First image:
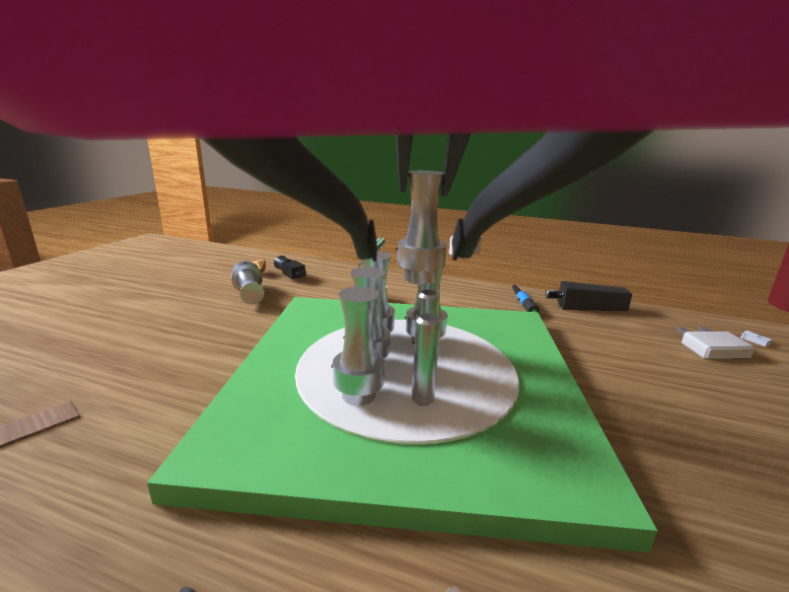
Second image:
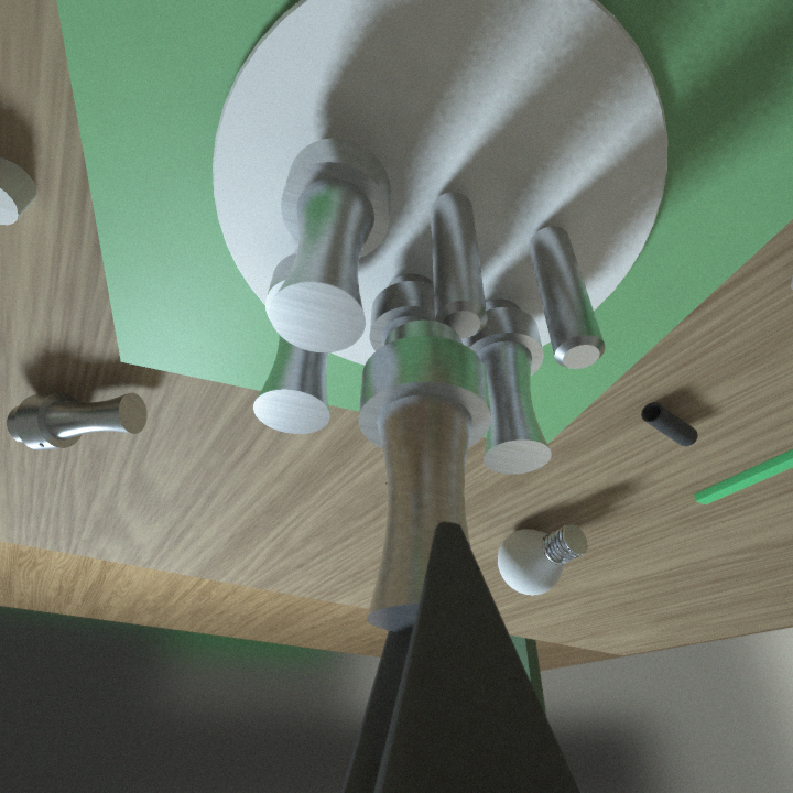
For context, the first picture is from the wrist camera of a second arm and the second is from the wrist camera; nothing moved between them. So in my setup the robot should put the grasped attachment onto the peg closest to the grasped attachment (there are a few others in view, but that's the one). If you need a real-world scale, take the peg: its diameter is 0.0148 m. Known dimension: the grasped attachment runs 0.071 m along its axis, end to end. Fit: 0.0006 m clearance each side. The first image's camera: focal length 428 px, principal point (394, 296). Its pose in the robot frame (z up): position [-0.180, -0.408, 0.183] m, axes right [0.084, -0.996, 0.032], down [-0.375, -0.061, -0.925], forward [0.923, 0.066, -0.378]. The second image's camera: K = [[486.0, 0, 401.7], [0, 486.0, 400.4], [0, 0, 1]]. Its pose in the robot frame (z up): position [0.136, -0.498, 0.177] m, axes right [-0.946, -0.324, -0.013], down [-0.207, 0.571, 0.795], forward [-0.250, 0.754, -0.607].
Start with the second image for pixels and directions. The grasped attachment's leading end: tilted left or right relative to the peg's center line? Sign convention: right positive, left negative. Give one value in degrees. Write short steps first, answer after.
Leading end at (423, 348)
50 mm back along its center line: (426, 515)
If it were straight, that would be at (426, 515)
The difference has a component of 0.0 px right
At about 4.6 px/mm, that's 0.0 / 4.6 = 0.0 mm
Its back end leans asin(0.0 / 50) = 0° that way
Answer: 0
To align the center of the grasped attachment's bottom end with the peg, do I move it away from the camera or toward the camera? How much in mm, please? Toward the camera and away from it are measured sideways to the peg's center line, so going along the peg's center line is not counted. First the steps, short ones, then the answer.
The second image: leading end at (423, 348), peg at (461, 325)
The first image: leading end at (420, 279), peg at (429, 292)
Let g be the gap along the axis, d the offset away from the second image's camera, and s the offset to the right in the second image
s ≈ -11.0 mm
In the second image it looks 5.3 mm out along the axis: 0.7 g + 0.72 d + 0.04 s = 5.3
In the first image it looks 8.8 mm out along the axis: 0.93 g - 0.16 d - 0.33 s = 8.8
Solving: g = 5.9 mm, d = 2.2 mm
Answer: Toward, 2.2 mm
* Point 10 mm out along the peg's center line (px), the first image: (430, 278)
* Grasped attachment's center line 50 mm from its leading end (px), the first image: (424, 206)
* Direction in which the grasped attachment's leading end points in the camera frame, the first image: [-0.03, 0.93, 0.38]
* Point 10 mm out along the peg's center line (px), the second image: (463, 351)
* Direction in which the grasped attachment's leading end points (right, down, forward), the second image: [0.01, -0.79, 0.61]
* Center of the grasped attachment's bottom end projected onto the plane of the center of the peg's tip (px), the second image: (422, 333)
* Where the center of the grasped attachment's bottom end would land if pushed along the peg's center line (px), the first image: (419, 287)
